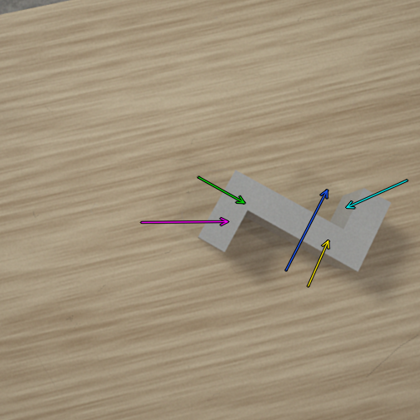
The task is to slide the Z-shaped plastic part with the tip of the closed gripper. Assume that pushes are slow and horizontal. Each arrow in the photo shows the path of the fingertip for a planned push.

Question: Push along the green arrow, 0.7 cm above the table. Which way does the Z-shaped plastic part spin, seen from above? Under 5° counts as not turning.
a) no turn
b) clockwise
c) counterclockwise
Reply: a
